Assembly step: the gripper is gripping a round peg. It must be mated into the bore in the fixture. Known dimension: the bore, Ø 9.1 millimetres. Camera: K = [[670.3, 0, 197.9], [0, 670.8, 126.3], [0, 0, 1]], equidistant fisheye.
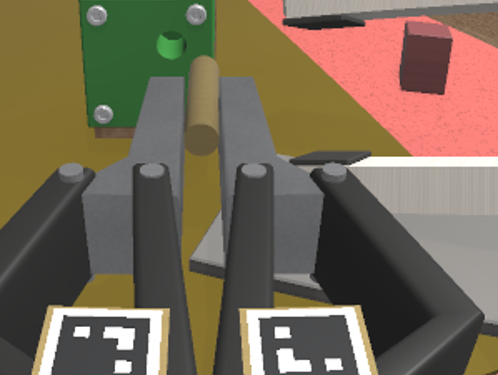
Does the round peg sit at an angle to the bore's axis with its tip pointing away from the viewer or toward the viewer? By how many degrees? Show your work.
If it were straight, the round peg would be seen about 23° from end-on
It's seen about 22° from end-on
Its tail end leans 23 - 22 = 1° toward the viewer, so its tip points away from the viewer
Answer: 1 degree away
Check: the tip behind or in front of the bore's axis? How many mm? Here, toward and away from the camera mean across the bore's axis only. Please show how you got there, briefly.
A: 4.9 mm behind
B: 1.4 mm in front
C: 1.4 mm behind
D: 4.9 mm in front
Tip at (204, 69), bore at (171, 45)
Gap along the axis ≈ 6.3 mm
Pushed straight in, it lands at (204, 61)
Its miss has a component of 15.1 px away from the viewer
Scale that way ≈ 3.07 px/mm
Offset = 15.1 / 3.07 = 4.9 mm
Answer: A
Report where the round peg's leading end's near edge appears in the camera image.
(204, 55)
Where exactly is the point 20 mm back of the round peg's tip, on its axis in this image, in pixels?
(202, 96)
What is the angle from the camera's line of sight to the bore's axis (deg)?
21
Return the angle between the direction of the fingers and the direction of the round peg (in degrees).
2
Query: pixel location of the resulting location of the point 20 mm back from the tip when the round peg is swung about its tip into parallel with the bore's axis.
(204, 98)
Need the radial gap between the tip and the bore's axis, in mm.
11.2
